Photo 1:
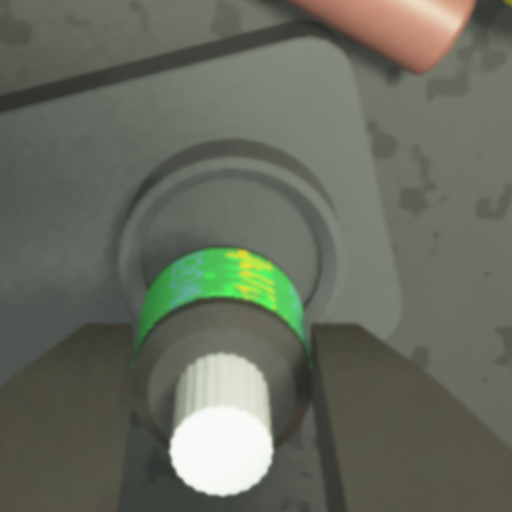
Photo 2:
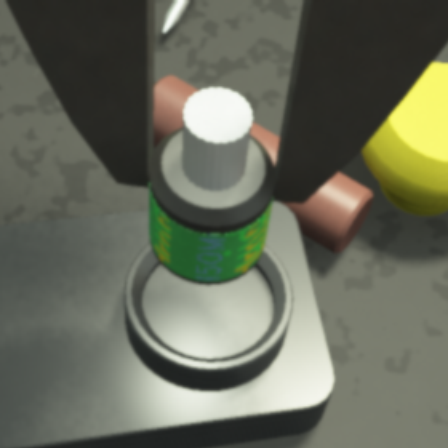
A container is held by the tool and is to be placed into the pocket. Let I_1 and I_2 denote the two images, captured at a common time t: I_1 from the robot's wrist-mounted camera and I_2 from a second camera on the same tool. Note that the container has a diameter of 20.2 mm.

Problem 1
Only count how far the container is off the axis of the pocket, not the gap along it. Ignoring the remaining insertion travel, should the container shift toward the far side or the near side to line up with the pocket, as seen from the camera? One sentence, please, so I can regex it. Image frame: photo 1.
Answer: It should shift toward the far side.

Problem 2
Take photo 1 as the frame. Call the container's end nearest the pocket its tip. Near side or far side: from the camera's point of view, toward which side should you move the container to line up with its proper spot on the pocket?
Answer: Far side

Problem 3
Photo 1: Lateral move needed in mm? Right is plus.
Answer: 1.4 mm
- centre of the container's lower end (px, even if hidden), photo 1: (222, 314)
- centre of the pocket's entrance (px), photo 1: (232, 269)
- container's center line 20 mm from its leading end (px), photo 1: (221, 387)
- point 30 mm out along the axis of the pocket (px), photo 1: (234, 364)
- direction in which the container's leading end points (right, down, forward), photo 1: [0.00, -0.40, 0.92]
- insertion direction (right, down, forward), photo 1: [0.00, -0.40, 0.92]
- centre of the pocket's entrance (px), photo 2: (209, 293)
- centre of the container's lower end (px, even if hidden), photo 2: (207, 241)
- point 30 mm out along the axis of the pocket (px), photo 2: (219, 201)
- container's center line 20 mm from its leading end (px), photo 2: (213, 172)
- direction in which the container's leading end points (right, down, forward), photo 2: [-0.12, 0.43, 0.90]
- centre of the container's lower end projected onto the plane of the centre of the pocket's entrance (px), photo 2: (202, 290)
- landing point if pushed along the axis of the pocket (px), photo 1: (222, 265)

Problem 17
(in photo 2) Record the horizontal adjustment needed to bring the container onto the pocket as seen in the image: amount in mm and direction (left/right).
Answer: 1.4 mm right

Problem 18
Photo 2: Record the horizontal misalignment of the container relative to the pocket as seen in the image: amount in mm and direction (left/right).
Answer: 1.4 mm left
